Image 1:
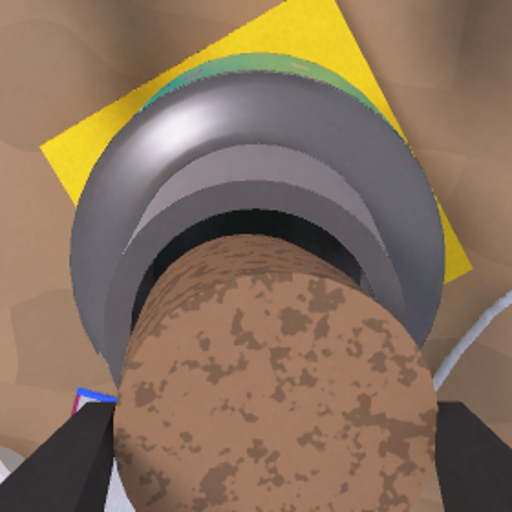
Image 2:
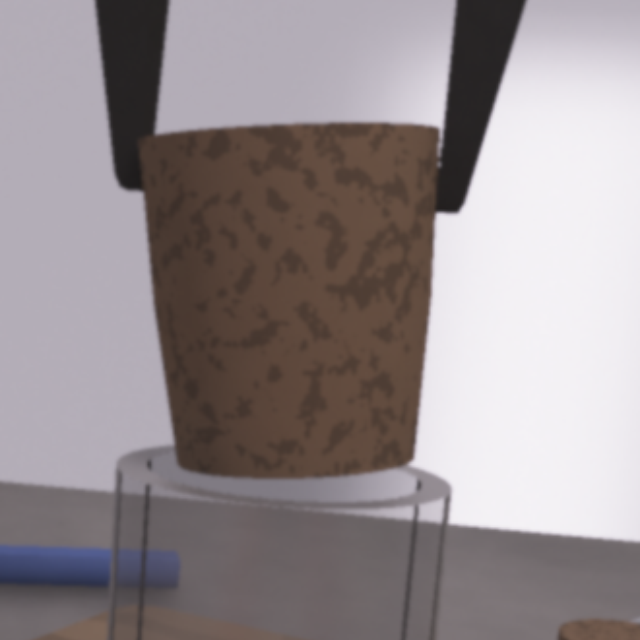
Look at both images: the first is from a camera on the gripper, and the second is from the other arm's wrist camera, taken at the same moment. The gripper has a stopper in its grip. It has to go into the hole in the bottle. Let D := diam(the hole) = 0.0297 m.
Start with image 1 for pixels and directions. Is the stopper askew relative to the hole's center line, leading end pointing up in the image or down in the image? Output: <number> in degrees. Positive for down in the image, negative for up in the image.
0

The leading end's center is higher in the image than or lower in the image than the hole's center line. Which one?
lower

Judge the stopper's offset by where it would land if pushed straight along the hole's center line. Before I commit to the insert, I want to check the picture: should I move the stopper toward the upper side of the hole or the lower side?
Move it toward the upper side in the picture.
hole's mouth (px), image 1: x=255, y=333
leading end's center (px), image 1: x=246, y=341
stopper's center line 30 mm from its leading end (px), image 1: x=273, y=421
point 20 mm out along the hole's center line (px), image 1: x=253, y=381
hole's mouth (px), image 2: x=283, y=472
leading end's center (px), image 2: x=295, y=459
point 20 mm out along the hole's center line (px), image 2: x=298, y=285
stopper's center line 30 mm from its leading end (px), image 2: x=289, y=173
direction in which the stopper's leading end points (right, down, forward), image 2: [0.03, 0.98, 0.21]
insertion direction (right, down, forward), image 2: [-0.07, 0.97, 0.23]
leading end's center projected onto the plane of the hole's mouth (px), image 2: x=294, y=472
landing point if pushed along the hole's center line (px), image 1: x=246, y=338

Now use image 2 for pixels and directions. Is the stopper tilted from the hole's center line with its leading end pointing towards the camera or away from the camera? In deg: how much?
towards, 1°

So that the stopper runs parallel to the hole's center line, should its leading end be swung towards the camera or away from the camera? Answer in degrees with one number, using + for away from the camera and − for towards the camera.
1
